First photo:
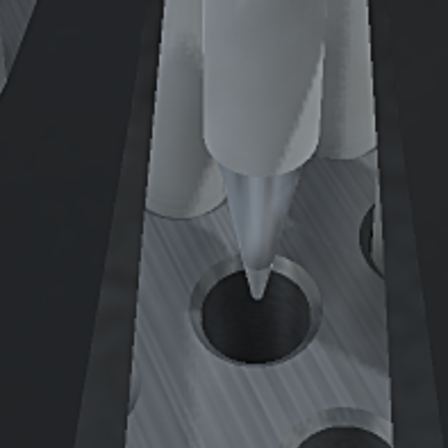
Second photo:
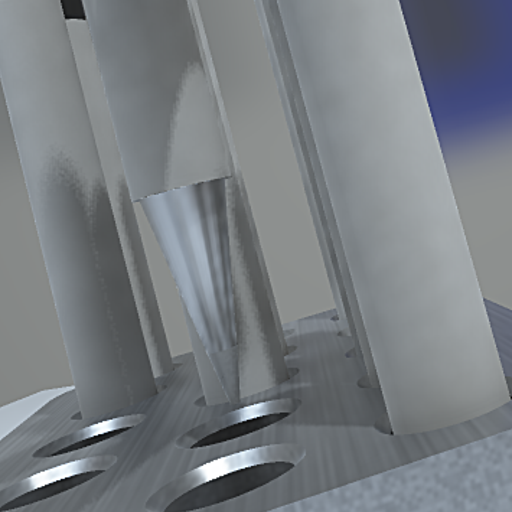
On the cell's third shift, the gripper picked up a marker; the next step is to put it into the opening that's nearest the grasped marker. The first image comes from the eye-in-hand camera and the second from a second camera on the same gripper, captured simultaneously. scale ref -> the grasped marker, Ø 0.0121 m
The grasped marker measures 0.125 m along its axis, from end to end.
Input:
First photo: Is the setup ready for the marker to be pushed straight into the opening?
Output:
Yes. It's lined up and straight, so push it straight in.
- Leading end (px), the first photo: (257, 294)
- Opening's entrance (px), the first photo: (256, 307)
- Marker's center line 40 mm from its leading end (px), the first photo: (263, 34)
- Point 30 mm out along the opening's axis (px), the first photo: (258, 122)
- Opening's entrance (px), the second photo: (239, 422)
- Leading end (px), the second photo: (235, 403)
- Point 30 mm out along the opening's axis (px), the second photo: (177, 179)
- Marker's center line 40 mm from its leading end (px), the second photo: (155, 82)
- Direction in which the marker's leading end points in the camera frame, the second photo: [0.26, 0.96, -0.08]
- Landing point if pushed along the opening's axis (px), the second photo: (240, 421)
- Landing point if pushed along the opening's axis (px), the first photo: (257, 307)
